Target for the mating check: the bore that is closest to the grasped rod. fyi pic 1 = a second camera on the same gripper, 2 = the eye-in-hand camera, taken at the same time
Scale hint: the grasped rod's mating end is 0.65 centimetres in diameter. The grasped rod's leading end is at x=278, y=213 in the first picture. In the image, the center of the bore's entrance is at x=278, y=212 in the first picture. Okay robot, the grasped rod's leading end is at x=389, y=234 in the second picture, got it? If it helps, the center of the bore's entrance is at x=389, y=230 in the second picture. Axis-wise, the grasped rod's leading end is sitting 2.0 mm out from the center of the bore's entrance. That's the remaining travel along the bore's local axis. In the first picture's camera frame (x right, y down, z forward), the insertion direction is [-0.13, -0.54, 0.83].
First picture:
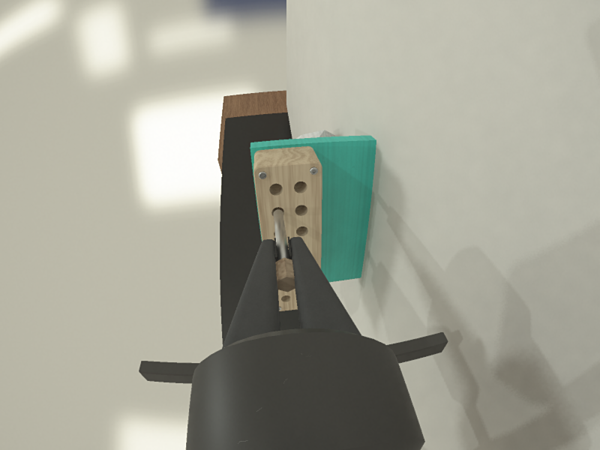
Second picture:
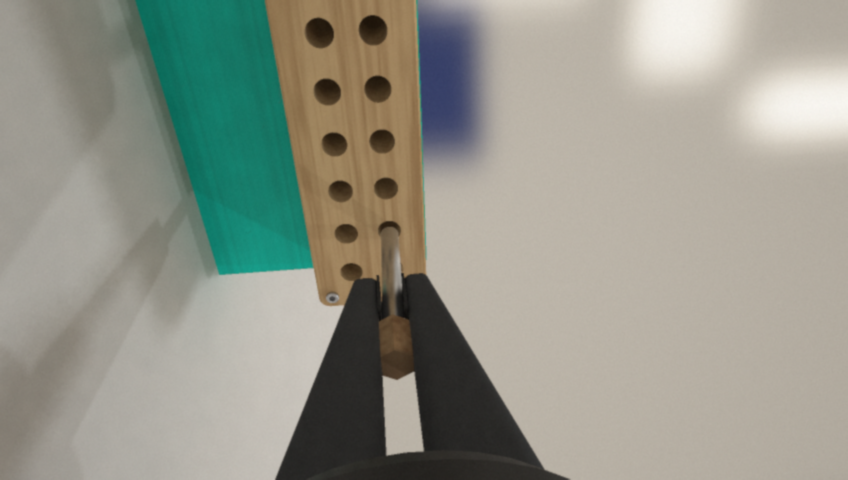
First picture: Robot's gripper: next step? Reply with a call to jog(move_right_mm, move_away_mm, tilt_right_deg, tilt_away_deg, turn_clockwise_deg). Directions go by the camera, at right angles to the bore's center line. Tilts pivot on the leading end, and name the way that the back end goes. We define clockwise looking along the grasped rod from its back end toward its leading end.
jog(0.0, 0.3, 0, 0, 0)
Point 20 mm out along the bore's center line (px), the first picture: x=280, y=229
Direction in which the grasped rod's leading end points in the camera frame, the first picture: [-0.13, -0.54, 0.83]
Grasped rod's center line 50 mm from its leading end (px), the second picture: x=393, y=327
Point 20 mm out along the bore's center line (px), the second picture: x=390, y=262
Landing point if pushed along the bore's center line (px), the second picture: x=389, y=231
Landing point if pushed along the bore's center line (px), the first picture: x=277, y=212
